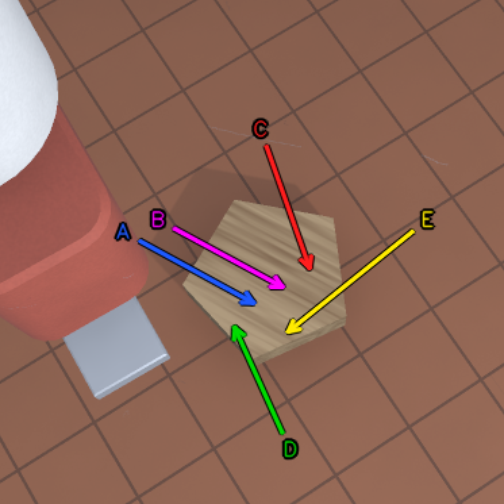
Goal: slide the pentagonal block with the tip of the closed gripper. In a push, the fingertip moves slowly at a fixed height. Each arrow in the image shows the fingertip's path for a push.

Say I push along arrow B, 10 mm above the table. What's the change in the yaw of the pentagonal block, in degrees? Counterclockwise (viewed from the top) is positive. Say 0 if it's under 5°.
0
